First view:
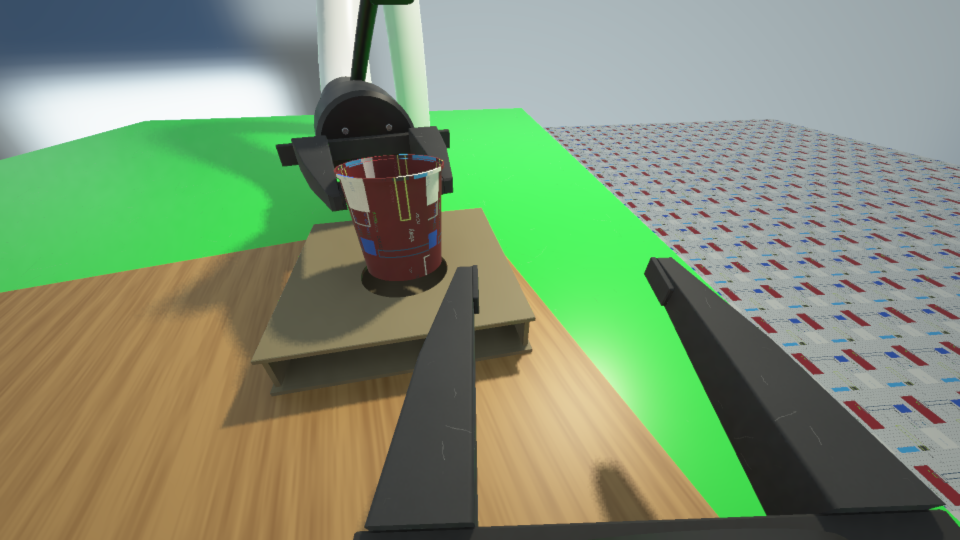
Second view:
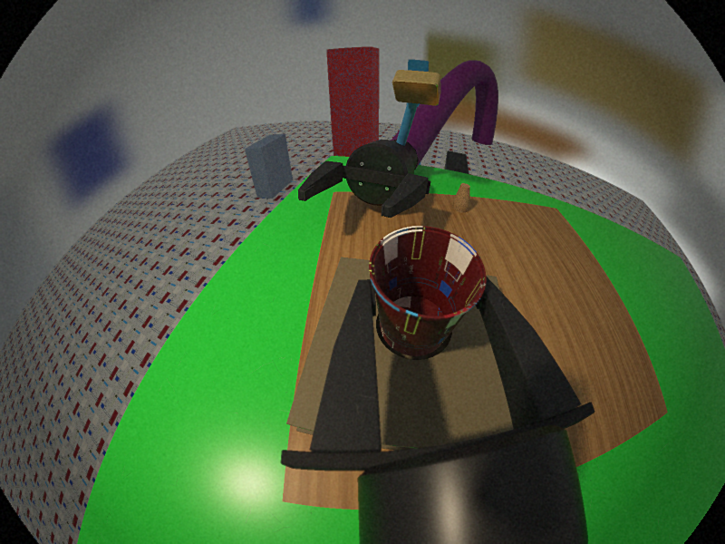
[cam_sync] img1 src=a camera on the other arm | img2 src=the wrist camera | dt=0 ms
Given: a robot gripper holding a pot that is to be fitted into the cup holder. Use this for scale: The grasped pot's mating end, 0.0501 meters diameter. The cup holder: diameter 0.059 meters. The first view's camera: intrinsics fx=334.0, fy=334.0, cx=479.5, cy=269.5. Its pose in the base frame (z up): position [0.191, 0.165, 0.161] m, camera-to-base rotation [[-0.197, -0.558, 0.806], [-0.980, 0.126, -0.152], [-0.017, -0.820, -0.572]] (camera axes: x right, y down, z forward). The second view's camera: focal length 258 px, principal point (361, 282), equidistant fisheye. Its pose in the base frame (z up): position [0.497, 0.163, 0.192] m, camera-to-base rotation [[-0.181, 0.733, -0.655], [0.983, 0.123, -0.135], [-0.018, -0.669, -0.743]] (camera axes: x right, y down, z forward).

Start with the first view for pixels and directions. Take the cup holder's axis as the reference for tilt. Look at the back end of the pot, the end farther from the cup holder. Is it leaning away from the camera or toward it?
Away

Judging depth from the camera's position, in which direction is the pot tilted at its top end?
Away from the camera's position

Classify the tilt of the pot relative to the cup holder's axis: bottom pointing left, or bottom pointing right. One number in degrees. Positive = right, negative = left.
-1.1

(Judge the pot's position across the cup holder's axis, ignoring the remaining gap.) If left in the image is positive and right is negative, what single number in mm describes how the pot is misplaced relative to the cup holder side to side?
-1.2 mm

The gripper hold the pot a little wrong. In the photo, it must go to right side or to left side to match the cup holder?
Left side
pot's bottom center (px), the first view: (405, 262)
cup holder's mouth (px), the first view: (404, 270)
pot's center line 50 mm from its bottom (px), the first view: (394, 190)
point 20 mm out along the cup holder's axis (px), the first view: (400, 245)
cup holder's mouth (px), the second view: (414, 324)
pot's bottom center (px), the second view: (414, 324)
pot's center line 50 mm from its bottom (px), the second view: (424, 283)
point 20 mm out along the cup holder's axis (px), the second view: (419, 308)
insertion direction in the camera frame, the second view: [0.02, 0.67, 0.74]
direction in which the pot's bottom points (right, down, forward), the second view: [0.05, 0.60, 0.80]
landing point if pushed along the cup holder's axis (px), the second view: (413, 327)
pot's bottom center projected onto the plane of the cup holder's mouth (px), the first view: (406, 267)
